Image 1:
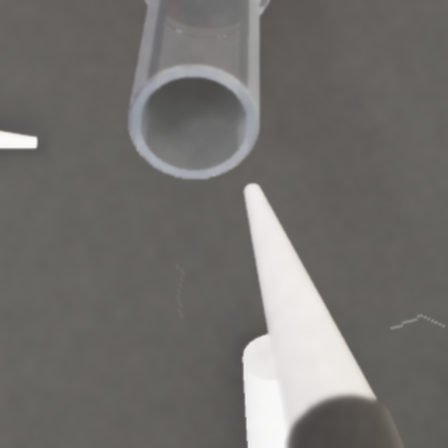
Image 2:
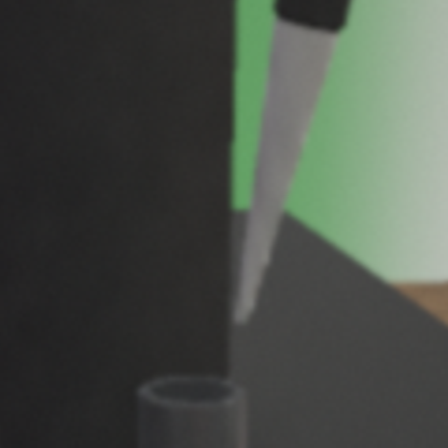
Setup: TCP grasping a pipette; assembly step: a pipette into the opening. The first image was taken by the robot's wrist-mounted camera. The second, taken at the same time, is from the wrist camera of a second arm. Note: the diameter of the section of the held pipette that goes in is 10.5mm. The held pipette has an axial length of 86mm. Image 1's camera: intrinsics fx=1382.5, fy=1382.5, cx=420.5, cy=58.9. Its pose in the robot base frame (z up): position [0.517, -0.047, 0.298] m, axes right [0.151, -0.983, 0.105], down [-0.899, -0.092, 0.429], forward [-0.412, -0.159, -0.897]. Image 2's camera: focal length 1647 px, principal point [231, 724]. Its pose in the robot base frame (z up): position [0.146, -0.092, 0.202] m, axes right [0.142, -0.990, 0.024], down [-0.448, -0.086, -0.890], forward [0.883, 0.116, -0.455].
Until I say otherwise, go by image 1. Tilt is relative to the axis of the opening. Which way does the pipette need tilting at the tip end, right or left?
Right
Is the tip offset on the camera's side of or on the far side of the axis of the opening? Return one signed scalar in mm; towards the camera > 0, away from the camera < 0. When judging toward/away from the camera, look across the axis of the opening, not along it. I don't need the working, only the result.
-2.8
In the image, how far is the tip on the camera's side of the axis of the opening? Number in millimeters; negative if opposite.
-2.8
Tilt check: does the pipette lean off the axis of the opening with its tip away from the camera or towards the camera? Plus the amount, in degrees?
2° towards
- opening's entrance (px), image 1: [193, 124]
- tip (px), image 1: [252, 190]
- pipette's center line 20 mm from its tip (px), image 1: [282, 278]
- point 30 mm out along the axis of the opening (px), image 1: [183, 240]
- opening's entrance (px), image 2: [192, 390]
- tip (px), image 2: [241, 321]
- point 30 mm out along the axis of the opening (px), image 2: [194, 212]
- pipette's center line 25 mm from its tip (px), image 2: [274, 171]
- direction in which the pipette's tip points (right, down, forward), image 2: [-0.21, 0.85, 0.49]
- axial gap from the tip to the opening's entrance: 13.0 mm
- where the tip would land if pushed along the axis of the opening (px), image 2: [239, 397]
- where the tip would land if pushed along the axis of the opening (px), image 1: [252, 144]
